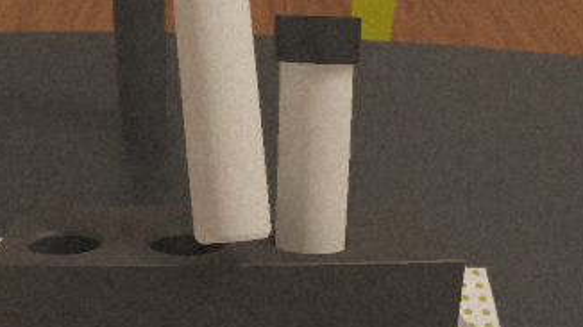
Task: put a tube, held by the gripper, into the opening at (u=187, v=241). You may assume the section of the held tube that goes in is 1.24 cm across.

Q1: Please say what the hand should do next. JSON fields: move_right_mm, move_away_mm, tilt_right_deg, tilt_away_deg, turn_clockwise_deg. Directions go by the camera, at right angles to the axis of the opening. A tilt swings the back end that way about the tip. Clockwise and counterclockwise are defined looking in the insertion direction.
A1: {"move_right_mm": -7.8, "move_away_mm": 10.4, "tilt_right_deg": 6, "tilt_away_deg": -14, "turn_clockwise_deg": 0}
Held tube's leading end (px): (233, 239)
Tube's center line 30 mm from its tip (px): (216, 56)
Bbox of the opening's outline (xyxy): [150, 230, 224, 253]
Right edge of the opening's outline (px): (224, 241)
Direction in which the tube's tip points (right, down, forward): [0.09, 1.00, -0.01]
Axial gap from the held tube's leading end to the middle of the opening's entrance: 3.8 mm
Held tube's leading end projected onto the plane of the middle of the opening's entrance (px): (233, 261)
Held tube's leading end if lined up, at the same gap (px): (187, 221)
